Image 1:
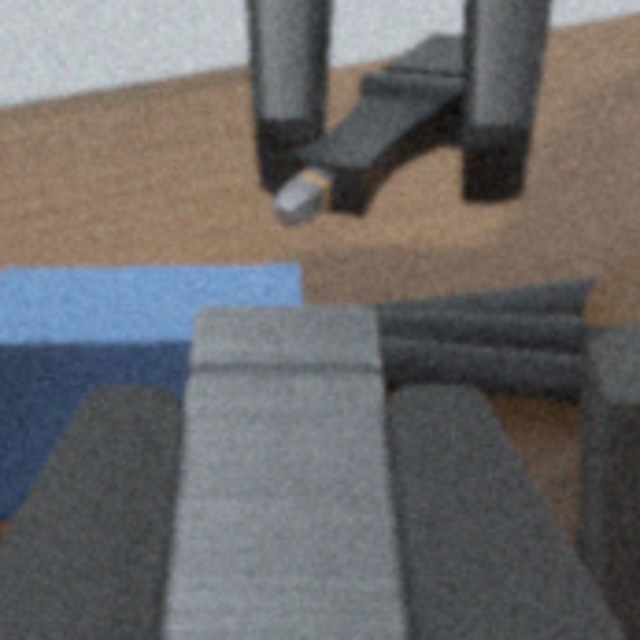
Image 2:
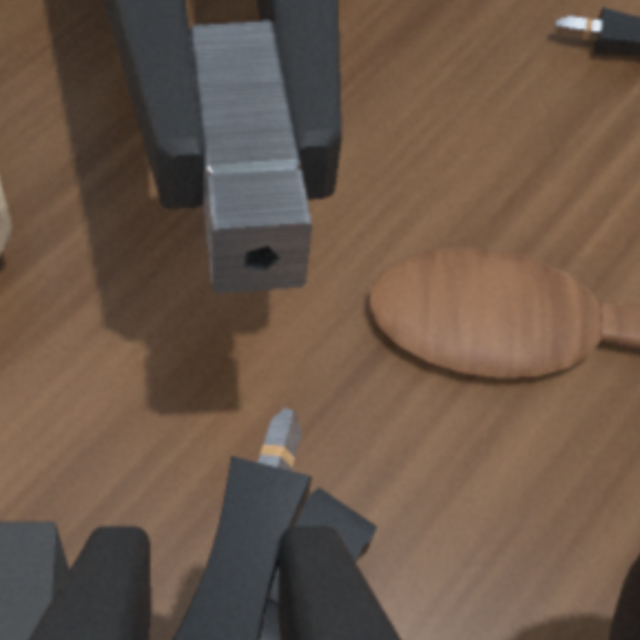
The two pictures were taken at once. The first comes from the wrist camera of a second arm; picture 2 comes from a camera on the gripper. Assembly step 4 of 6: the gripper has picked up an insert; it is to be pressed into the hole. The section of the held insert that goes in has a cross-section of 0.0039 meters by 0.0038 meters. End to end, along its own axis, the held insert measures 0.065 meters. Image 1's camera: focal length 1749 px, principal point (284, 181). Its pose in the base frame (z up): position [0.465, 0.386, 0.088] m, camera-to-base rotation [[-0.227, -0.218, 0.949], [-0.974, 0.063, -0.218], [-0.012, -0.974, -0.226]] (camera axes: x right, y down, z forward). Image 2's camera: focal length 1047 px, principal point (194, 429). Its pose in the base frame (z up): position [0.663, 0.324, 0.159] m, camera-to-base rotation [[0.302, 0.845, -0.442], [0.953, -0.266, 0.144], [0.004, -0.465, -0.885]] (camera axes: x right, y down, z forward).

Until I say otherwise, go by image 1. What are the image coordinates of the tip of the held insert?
(282, 215)
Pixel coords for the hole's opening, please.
(284, 385)
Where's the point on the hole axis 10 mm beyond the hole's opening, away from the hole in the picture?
(284, 330)
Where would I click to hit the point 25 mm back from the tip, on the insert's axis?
(374, 142)
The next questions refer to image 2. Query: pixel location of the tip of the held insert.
(289, 412)
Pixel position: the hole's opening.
(261, 259)
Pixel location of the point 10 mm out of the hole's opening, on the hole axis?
(269, 316)
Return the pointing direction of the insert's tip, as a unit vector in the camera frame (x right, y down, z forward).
[0.29, -0.81, 0.50]
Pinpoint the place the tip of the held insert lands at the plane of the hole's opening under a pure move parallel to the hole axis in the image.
(263, 241)
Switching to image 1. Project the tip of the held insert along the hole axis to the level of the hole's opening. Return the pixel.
(282, 344)
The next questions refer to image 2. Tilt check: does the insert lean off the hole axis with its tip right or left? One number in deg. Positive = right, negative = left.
+22
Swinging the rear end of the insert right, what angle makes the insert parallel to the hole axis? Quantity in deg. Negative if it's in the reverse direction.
+22
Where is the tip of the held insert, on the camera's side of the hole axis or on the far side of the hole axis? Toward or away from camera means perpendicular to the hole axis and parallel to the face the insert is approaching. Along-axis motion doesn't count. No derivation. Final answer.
camera's side
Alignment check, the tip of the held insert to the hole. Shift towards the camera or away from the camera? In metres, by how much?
0.003 m away
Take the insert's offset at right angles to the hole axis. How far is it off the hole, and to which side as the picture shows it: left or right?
1 mm to the right
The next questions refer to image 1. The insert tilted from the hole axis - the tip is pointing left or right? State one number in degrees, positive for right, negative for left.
-22
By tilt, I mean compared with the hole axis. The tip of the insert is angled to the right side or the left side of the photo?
It is angled to the left side.
